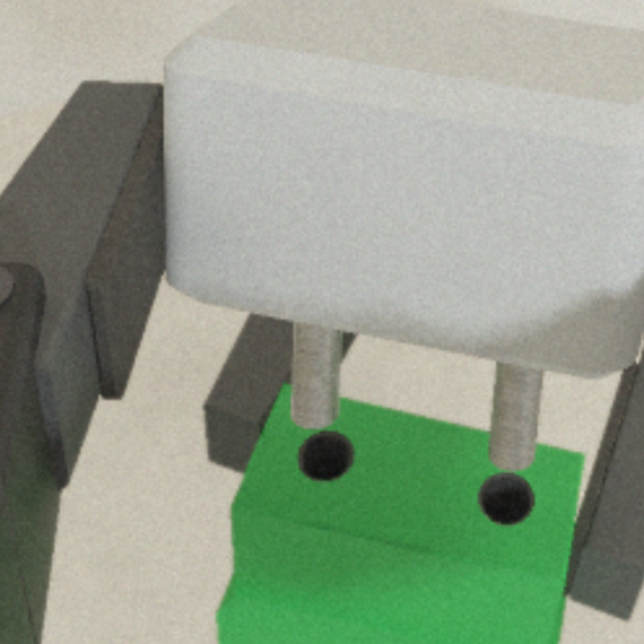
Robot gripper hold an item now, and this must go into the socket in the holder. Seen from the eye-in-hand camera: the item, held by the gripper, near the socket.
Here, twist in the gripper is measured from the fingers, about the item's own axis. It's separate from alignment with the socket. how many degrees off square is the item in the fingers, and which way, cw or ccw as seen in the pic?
16° cw
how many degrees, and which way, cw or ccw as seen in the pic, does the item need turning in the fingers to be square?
16° ccw
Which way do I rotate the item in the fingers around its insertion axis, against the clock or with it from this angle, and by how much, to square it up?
Against the clock, 16°
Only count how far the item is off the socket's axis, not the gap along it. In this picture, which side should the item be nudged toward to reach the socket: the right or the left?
It should be nudged toward the right.
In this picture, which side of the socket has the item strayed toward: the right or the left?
It has strayed toward the left.
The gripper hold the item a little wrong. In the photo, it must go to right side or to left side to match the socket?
Right side
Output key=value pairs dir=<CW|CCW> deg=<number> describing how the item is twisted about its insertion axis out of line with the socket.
dir=CW deg=3
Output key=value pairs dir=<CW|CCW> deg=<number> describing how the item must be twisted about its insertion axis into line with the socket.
dir=CCW deg=3
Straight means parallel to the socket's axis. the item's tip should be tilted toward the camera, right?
no
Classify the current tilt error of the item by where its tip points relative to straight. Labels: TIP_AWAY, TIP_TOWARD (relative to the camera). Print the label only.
TIP_TOWARD
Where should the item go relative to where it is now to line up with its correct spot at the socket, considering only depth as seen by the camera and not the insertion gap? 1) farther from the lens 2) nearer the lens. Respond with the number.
1
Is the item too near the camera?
Yes
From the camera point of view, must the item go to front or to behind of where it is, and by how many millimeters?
To behind, 4.0 mm
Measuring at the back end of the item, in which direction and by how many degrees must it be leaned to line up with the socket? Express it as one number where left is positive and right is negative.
-2°
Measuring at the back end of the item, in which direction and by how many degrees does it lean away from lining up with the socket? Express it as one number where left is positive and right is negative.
+2°
